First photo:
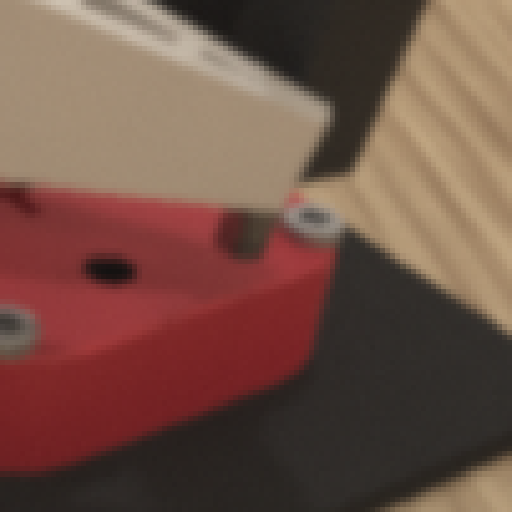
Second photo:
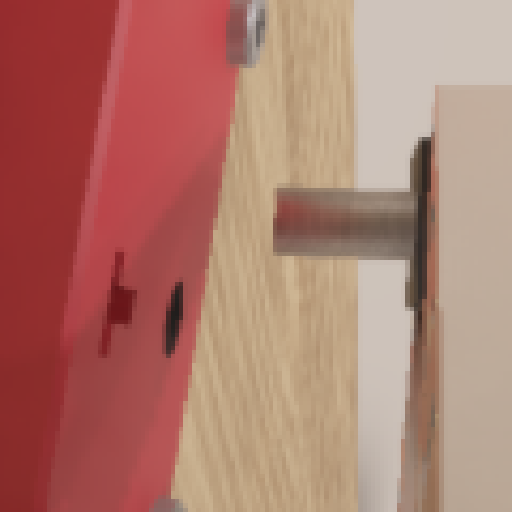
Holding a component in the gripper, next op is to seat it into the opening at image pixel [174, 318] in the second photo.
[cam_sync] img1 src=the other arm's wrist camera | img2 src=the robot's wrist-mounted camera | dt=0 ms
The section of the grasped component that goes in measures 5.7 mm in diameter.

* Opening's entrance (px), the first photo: (110, 270)
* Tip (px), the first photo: (238, 246)
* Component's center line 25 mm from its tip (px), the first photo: (324, 31)
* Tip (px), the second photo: (274, 220)
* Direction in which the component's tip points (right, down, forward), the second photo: [-1.00, -0.04, 0.08]
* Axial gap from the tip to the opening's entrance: 5.0 mm
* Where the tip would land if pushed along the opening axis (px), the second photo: (214, 212)
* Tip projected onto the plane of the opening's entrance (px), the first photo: (230, 286)
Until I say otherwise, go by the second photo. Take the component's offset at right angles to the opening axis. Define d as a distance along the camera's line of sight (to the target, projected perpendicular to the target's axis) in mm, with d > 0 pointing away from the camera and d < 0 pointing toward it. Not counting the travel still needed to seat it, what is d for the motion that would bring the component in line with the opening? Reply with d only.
-9.2
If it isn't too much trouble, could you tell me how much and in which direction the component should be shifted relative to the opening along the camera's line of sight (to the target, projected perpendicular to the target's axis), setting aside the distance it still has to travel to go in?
9.2 mm toward the camera
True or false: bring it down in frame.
True
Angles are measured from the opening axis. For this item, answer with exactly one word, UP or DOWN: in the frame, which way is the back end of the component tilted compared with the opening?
UP
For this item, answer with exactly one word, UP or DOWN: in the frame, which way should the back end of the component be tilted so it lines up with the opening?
DOWN
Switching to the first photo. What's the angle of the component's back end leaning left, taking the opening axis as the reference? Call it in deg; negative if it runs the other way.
-8.6
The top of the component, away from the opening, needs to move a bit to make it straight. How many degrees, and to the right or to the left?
8.6° to the left
